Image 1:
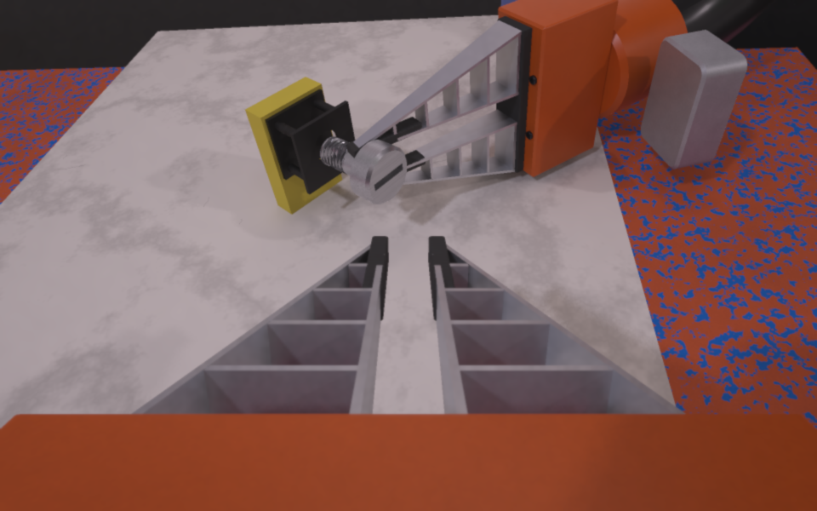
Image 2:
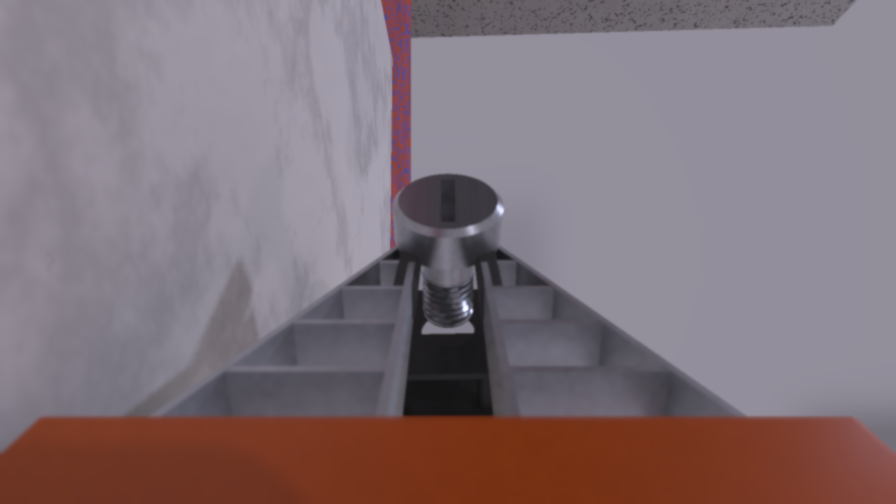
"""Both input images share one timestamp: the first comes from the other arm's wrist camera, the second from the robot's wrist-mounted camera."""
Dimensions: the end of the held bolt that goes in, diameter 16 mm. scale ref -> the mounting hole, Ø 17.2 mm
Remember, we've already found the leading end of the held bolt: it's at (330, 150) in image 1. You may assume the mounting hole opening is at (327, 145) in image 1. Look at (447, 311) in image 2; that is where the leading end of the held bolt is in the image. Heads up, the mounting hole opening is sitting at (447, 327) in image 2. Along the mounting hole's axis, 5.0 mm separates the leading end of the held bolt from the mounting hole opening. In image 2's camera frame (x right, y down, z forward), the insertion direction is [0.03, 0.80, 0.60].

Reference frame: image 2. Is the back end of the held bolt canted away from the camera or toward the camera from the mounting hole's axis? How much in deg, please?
toward, 2.2°
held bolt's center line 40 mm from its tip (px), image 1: (384, 175)
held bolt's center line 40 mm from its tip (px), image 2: (447, 207)
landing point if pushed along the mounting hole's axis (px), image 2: (448, 322)
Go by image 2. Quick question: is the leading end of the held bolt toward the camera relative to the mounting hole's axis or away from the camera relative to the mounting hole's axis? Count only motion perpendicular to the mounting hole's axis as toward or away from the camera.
away
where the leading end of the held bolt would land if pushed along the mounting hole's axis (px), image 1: (324, 147)
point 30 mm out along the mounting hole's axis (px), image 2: (444, 252)
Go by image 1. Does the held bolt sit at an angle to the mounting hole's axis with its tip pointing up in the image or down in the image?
down
